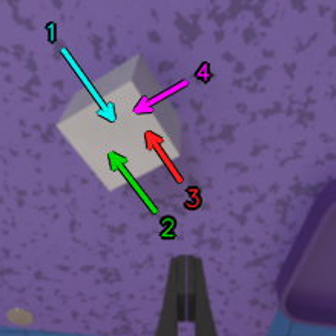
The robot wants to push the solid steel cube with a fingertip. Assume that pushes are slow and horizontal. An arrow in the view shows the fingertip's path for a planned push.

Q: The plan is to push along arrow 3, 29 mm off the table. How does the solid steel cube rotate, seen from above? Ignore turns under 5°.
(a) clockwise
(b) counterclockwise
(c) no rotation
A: b
